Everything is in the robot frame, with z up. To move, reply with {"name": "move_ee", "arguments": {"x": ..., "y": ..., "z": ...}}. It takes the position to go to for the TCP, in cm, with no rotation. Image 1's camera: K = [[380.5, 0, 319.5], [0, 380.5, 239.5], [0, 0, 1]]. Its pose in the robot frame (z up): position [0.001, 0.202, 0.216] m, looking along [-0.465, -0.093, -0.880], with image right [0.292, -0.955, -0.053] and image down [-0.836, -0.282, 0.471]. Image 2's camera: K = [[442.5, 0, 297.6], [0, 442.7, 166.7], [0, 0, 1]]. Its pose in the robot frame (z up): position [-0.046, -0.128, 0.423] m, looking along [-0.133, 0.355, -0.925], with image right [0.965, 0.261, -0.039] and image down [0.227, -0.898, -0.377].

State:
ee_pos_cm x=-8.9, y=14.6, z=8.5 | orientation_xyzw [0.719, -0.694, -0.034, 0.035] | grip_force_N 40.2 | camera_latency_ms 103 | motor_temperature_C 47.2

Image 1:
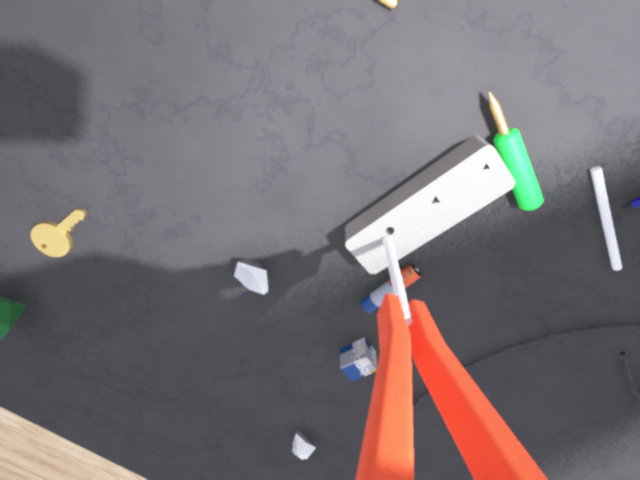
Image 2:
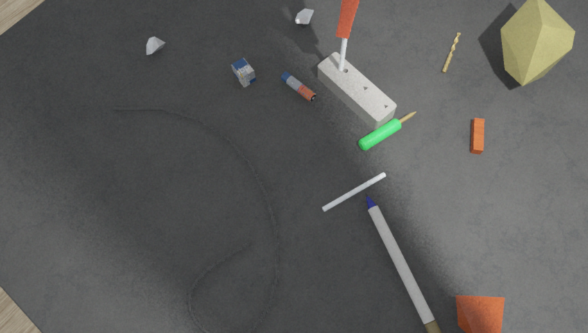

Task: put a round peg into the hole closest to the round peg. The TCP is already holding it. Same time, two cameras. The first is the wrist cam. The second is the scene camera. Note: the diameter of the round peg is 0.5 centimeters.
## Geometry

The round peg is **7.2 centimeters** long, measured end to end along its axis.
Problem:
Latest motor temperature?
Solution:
47.2 C
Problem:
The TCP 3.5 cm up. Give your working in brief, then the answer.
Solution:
Now at x=-8.9, y=14.6, z=8.5
Move by x=0.0, y=0.0, z=3.5
x: -8.9 + 0.0 = -8.9
y: 14.6 + 0.0 = 14.6
z: 8.5 + 3.5 = 12.0
Answer: {"name": "move_ee", "arguments": {"x": -8.9, "y": 14.6, "z": 12.0}}
